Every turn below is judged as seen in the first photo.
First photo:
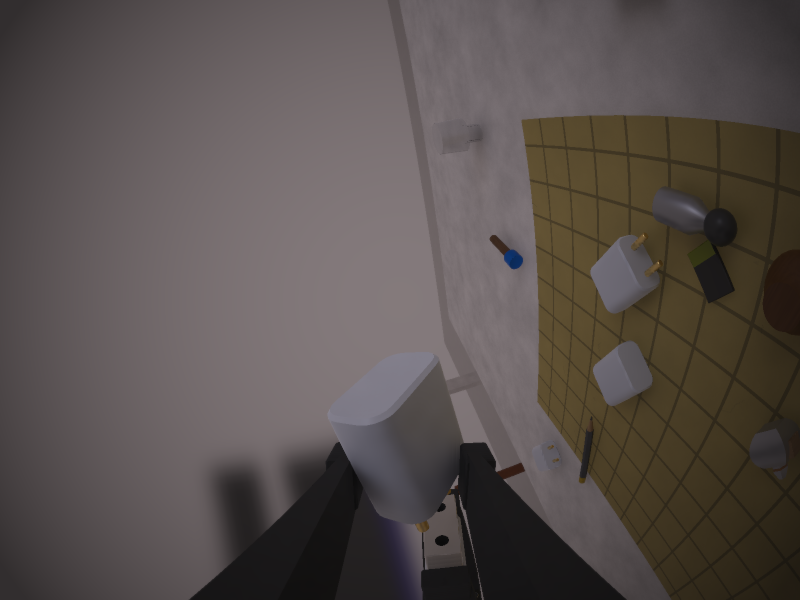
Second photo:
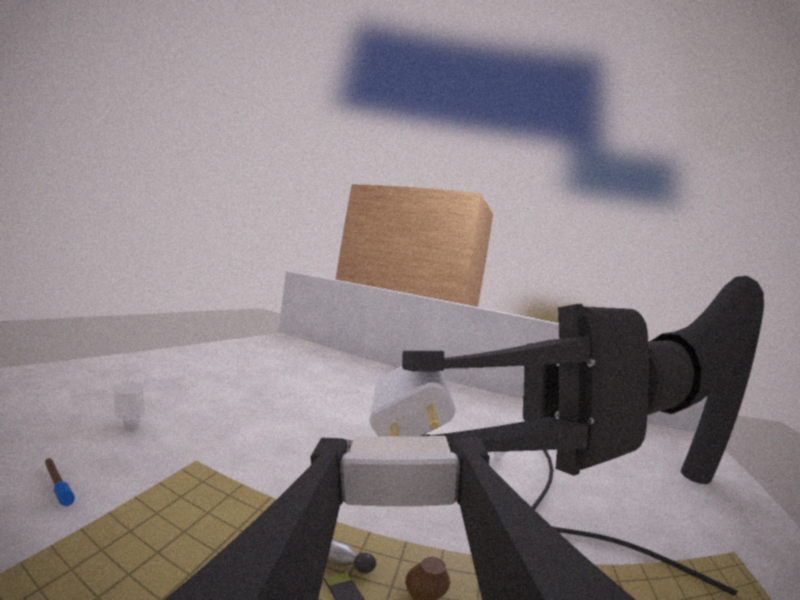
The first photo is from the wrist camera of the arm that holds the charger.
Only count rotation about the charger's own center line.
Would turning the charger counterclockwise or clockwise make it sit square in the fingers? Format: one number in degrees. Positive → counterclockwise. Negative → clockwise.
+29.8
